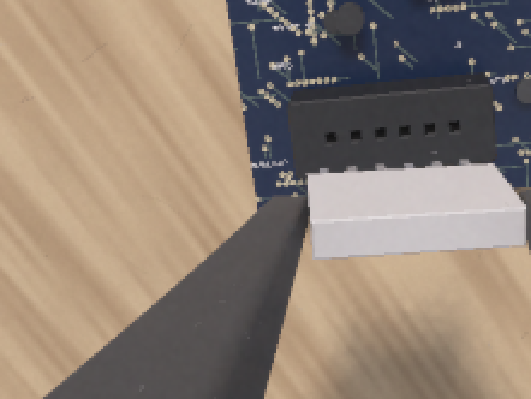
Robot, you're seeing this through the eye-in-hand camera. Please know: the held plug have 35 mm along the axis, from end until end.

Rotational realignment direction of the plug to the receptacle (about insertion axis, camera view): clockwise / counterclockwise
counterclockwise

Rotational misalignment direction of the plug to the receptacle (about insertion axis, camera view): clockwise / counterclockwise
clockwise

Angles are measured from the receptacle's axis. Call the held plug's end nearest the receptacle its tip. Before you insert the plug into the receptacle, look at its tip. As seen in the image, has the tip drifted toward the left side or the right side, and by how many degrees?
The left side, 6 degrees

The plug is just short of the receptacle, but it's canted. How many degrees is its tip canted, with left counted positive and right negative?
+6°
